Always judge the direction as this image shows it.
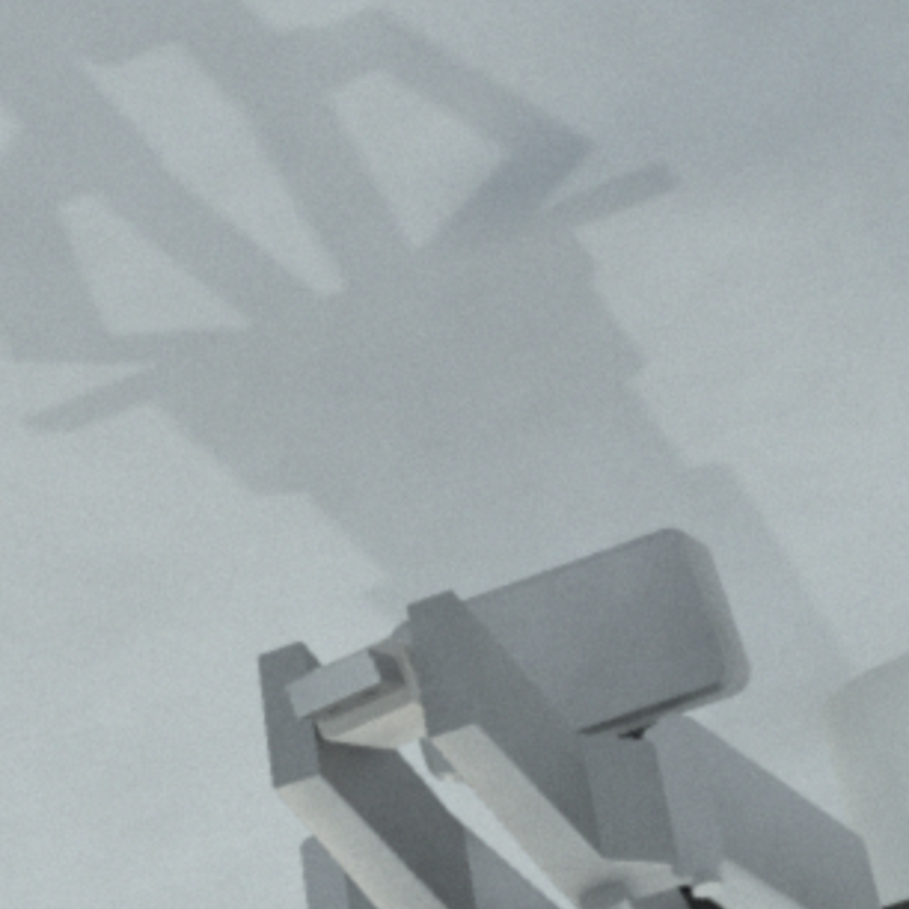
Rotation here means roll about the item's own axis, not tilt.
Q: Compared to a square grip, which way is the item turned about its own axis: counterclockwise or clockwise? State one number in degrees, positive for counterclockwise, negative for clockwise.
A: 6
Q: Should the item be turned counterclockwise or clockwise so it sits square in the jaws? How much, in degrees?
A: clockwise, 6 degrees
